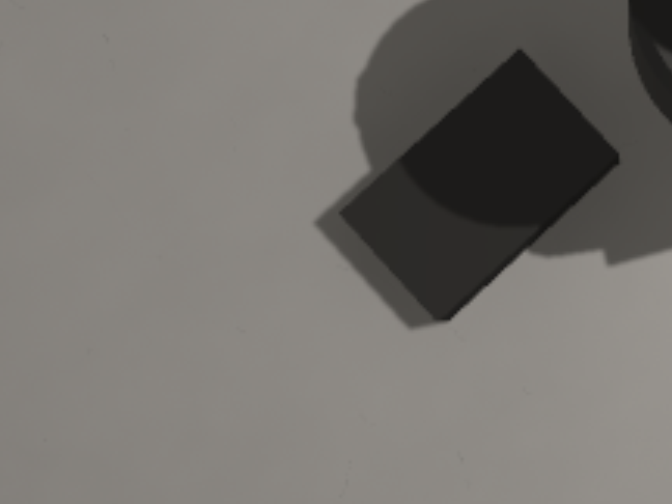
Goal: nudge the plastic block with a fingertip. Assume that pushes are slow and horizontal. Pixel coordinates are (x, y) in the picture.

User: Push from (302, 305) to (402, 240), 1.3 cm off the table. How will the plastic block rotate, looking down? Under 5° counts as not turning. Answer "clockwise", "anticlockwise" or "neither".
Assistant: neither
